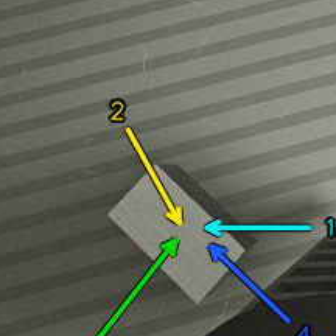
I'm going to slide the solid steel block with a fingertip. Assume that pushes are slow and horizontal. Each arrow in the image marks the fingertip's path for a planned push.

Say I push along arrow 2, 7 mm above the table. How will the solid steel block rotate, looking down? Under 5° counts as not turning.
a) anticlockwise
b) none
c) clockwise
b

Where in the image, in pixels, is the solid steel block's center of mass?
(186, 228)

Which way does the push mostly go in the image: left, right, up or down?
down
